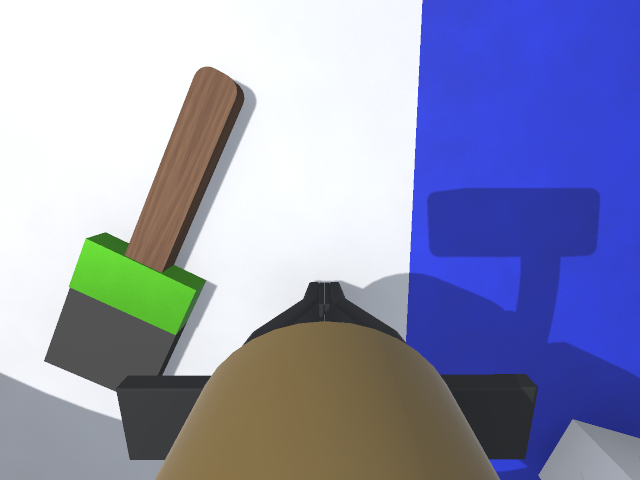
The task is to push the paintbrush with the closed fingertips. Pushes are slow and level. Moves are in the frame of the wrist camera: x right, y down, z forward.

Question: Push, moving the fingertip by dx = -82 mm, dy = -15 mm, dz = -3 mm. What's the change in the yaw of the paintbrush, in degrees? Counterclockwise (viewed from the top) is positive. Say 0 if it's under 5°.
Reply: 0

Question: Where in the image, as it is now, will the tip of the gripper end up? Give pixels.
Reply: (155, 273)

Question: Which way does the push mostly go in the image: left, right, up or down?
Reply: left

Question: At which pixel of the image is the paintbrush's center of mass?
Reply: (144, 273)
